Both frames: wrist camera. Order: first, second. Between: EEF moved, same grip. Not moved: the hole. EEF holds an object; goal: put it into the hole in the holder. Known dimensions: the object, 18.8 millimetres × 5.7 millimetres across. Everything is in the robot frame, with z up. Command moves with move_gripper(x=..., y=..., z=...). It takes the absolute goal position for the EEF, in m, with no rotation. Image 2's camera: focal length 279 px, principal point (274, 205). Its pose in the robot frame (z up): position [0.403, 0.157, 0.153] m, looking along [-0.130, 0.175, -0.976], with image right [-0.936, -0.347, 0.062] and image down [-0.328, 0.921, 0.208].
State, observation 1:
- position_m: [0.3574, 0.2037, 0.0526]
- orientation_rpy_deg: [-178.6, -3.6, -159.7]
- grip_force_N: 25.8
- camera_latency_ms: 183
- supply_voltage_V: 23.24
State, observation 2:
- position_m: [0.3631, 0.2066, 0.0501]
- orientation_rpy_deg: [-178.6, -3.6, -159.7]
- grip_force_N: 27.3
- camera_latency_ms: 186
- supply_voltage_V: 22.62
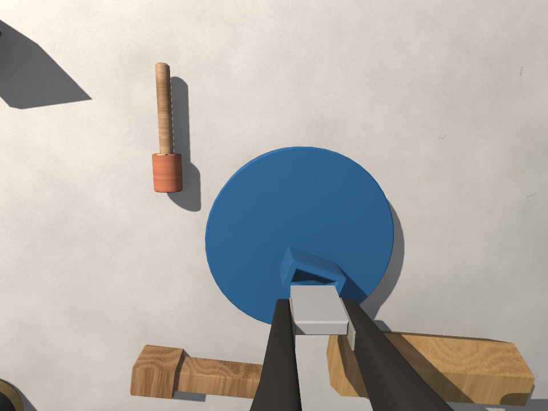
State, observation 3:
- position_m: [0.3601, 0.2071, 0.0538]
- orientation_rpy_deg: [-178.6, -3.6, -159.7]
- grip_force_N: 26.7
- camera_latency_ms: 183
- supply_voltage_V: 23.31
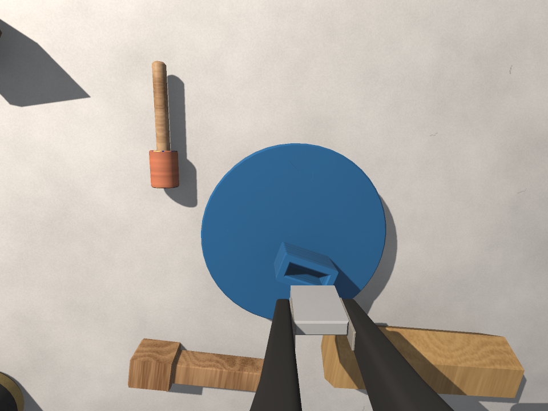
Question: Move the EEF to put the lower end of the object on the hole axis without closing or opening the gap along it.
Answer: move_gripper(x=0.3603, y=0.2063, z=0.0538)
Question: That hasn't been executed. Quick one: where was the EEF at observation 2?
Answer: [0.3631, 0.2066, 0.0501]
